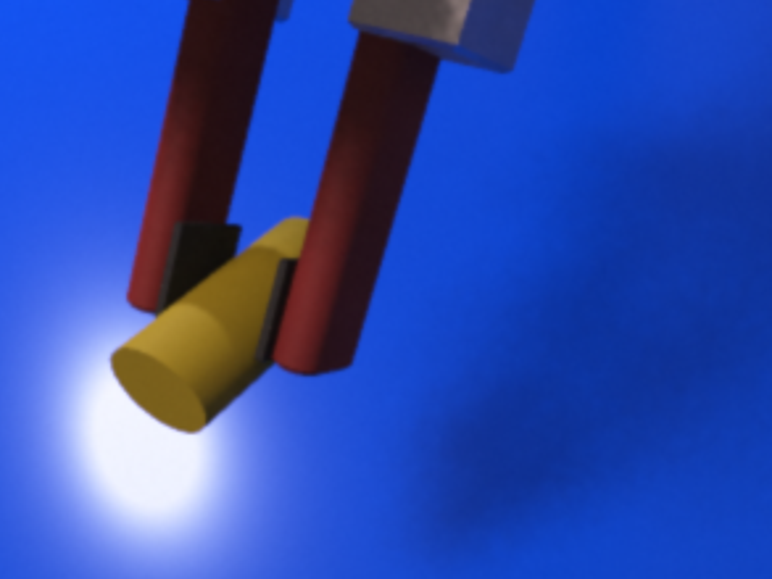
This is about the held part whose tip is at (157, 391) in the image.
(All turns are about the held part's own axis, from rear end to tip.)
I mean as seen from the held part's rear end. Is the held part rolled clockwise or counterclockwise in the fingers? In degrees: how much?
15 deg counterclockwise
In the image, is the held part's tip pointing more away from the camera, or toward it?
toward
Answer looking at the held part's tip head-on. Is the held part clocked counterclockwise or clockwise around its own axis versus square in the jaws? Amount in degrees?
15 deg clockwise
